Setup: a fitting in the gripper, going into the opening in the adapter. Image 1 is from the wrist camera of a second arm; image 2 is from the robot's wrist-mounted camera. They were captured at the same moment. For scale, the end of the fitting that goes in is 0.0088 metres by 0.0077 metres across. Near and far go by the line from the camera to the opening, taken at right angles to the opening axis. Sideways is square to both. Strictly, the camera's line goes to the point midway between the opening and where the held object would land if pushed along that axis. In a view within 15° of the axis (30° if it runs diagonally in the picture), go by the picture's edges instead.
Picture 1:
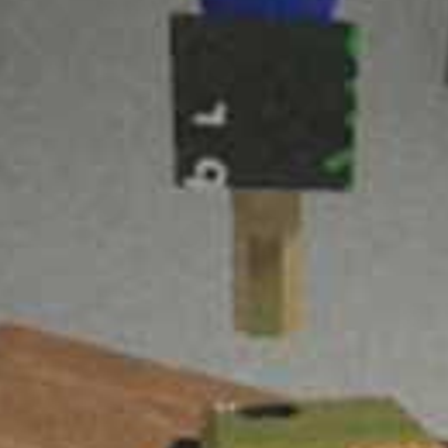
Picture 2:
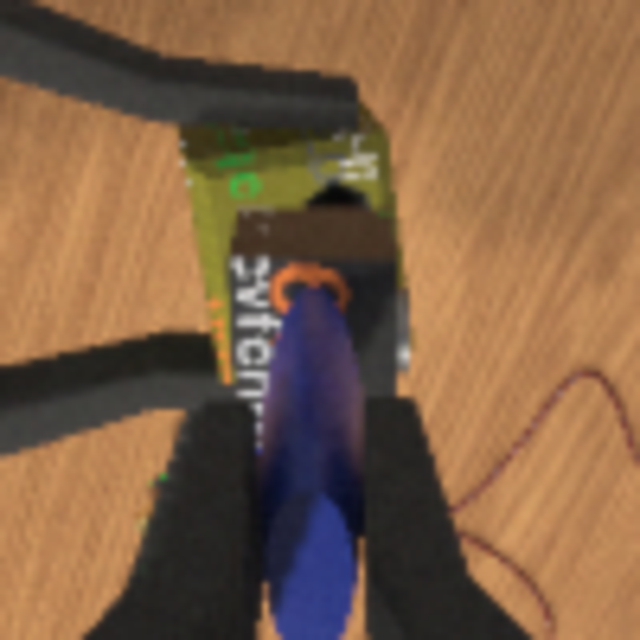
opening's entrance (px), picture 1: (268, 411)
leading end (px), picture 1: (266, 329)
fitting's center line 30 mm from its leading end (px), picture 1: (267, 89)
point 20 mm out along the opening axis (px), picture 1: (264, 269)
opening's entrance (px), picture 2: (337, 216)
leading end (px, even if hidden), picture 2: (317, 243)
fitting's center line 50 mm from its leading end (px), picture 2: (313, 403)
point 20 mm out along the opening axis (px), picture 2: (360, 256)
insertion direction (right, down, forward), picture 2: [-0.17, -0.34, 0.92]
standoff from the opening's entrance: 12.4 mm
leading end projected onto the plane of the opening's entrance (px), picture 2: (305, 219)
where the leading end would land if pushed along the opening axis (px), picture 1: (269, 418)
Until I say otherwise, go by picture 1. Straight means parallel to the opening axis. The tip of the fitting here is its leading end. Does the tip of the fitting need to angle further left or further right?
Further right
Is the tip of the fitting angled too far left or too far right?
Too far left
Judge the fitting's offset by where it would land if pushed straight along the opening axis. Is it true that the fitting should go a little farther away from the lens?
Yes
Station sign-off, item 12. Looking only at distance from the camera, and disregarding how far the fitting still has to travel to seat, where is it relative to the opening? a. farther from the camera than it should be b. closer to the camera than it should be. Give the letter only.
b
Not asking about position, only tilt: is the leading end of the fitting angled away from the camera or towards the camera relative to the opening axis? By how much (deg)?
away, 8°
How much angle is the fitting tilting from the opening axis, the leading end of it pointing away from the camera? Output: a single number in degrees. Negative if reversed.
8
